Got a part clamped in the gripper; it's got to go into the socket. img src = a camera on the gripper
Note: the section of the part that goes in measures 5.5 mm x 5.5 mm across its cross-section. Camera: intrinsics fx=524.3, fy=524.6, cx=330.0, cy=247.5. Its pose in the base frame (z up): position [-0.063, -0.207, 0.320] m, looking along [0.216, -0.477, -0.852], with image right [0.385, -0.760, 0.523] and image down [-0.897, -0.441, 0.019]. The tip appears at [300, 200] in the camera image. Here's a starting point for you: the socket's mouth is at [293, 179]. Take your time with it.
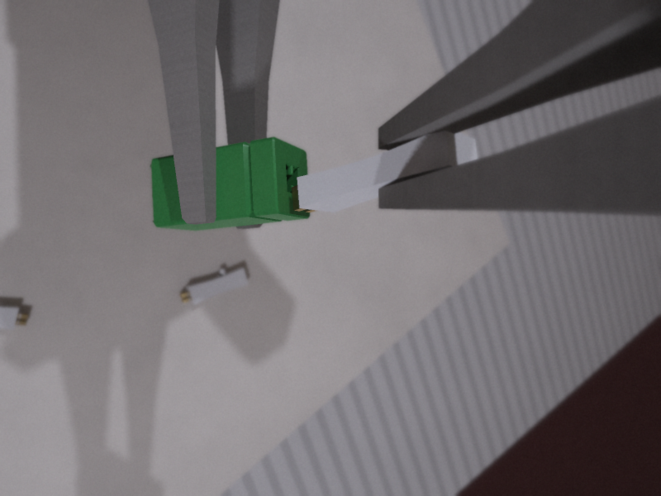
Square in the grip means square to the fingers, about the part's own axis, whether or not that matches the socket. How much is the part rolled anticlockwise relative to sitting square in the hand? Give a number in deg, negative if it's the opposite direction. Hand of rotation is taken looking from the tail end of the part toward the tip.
-2

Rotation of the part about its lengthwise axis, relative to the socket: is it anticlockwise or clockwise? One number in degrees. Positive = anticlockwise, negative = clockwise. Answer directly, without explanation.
-3

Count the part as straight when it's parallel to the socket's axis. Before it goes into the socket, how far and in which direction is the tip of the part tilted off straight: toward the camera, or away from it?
18° away from the camera

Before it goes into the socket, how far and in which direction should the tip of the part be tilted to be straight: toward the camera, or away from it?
18° toward the camera

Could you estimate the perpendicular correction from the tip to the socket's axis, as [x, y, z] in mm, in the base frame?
[4.0, 2.9, 0.1]

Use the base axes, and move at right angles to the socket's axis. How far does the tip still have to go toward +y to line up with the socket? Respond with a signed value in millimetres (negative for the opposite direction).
2.9

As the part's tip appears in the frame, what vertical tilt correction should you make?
Tip tilted up

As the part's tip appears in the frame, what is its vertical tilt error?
Tip tilted down

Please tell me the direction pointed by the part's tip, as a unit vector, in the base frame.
[-0.28, 0.18, -0.94]

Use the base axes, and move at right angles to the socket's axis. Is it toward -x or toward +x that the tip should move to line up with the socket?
+x

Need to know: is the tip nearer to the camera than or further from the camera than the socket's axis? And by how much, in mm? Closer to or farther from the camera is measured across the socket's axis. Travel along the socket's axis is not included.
0.0 mm
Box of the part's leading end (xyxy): [291, 187, 309, 212]
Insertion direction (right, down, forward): [-0.92, 0.08, 0.39]
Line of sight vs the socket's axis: 64 degrees
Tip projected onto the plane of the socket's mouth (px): [296, 200]
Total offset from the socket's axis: 4.9 mm
